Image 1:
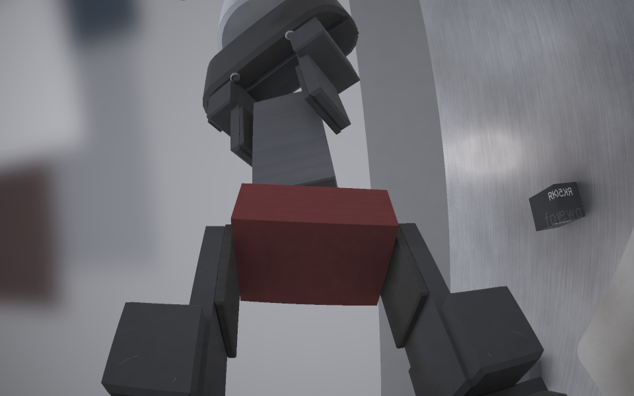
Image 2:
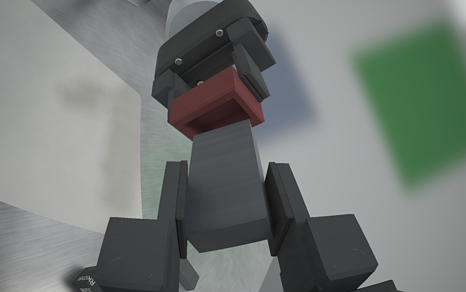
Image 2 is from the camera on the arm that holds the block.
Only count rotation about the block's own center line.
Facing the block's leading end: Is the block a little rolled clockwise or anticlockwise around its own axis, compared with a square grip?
Clockwise
